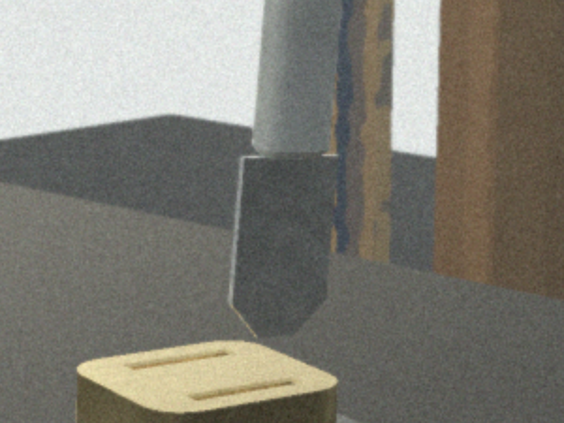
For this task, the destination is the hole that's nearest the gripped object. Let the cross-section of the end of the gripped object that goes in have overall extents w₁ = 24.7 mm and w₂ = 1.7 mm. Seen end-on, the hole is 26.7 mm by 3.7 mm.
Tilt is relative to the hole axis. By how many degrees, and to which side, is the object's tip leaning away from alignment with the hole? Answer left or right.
4 degrees, left

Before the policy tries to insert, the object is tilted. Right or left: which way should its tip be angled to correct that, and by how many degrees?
Right, 4 degrees

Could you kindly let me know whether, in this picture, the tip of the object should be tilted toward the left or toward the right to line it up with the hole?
The tip should be tilted toward the right.

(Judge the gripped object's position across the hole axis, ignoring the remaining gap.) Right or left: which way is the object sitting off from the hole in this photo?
right
